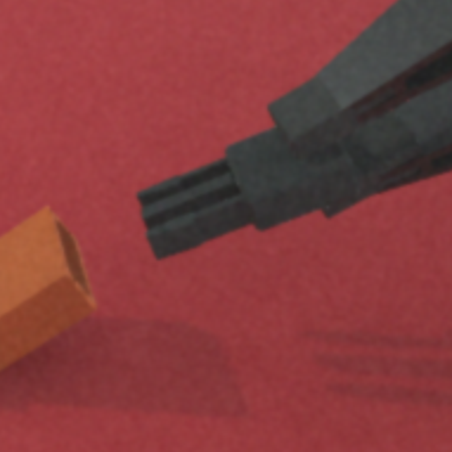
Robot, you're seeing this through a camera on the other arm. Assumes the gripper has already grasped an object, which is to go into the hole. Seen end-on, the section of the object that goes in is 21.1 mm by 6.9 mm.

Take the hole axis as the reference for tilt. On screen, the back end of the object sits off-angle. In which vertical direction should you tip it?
Up
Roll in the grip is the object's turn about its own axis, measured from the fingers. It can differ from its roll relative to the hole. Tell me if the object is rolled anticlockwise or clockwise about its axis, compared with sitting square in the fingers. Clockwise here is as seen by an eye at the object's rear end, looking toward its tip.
Clockwise
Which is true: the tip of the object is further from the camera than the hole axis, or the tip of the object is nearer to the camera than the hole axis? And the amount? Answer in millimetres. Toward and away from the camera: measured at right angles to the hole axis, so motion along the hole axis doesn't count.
Unclear from this view: somewhere between 5.0 mm nearer and 6.0 mm further. I'd look again from closer, or from another side.
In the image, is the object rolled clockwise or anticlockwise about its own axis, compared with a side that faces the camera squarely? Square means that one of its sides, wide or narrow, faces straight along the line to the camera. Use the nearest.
Anticlockwise
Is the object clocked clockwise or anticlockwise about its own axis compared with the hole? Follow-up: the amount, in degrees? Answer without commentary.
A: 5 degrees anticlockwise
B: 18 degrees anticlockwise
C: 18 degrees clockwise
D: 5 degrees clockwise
D
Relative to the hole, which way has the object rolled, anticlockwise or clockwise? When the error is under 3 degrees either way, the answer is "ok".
Clockwise
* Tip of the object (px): [146, 226]
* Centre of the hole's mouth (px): [71, 255]
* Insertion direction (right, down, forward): [-0.80, 0.53, 0.30]
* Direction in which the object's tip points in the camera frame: [-0.90, 0.36, 0.25]
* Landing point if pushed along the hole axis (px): [84, 266]
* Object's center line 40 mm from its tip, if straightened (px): [309, 119]
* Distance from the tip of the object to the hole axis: 5.6 mm
